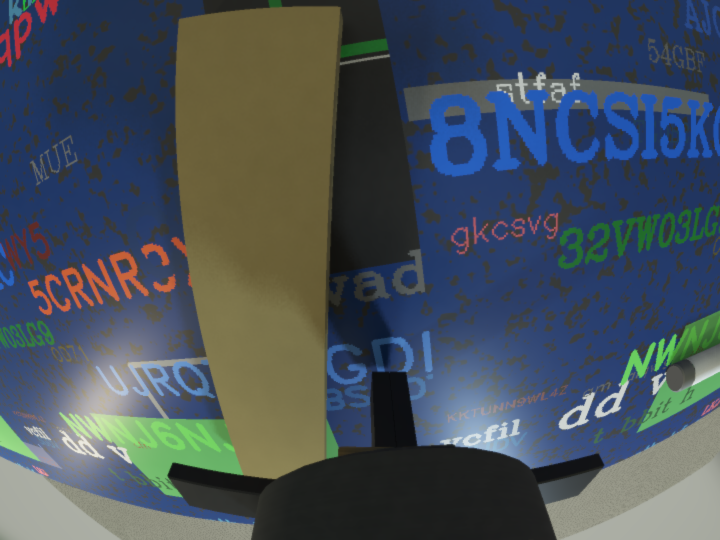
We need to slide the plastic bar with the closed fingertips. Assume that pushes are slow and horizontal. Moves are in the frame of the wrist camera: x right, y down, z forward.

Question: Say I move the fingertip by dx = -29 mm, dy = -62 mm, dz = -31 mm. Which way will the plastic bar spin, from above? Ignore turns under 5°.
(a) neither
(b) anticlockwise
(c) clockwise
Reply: b

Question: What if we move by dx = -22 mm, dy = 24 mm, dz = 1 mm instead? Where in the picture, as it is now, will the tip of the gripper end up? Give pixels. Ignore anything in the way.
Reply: (333, 434)

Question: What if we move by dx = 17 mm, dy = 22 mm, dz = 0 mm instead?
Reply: (426, 430)

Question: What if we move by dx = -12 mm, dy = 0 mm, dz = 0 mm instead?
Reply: (357, 383)

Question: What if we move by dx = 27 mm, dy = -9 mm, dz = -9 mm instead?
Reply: (460, 365)
